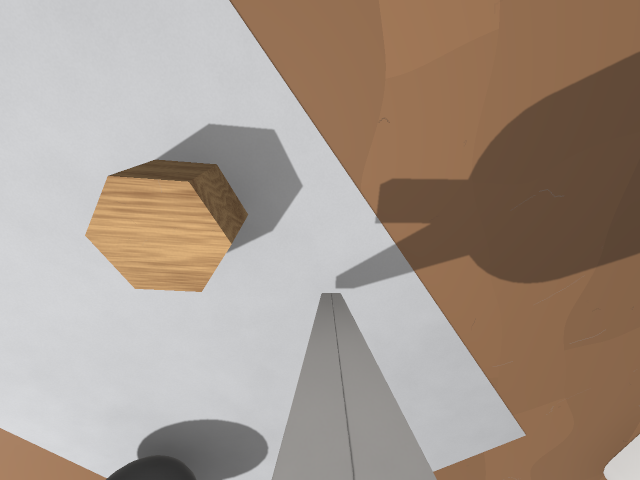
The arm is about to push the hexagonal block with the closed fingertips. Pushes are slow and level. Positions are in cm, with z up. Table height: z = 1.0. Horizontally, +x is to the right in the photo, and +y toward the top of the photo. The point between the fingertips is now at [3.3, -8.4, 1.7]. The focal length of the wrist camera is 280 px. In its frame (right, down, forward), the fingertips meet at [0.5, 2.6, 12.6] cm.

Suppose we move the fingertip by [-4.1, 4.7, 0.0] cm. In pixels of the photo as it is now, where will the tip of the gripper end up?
[223, 198]

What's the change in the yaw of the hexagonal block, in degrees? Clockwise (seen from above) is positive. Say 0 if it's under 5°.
-32

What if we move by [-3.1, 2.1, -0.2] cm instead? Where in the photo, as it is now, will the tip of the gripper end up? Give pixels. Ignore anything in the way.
[257, 254]
